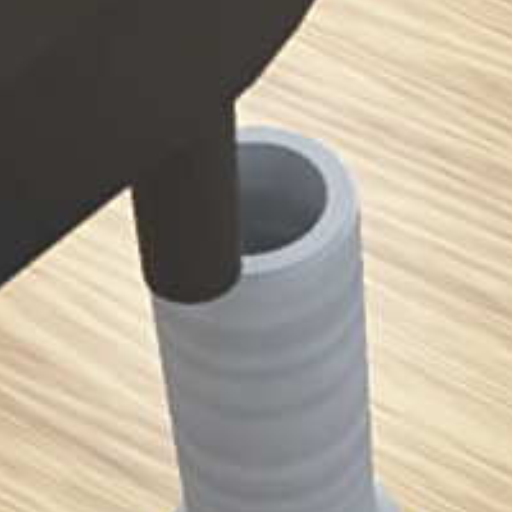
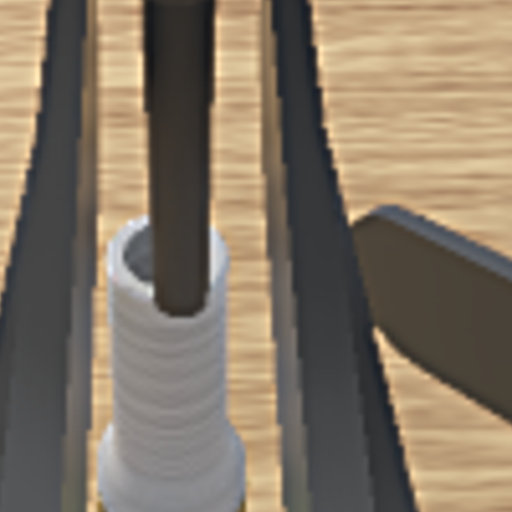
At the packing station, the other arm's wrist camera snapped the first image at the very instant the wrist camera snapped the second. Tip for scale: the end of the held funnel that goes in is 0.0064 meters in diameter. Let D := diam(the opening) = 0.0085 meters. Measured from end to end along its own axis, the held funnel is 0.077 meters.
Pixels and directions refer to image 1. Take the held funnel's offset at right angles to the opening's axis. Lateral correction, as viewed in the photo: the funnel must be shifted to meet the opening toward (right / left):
Right
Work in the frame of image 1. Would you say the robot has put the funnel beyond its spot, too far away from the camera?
No
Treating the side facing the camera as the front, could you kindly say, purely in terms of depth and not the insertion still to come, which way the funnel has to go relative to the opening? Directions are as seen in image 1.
Toward the back
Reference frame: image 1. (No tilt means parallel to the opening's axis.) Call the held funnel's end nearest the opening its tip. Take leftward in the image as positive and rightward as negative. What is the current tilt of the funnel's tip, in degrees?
2°
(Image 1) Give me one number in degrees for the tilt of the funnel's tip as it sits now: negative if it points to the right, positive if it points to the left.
+2°
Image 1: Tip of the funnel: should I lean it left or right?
Right.
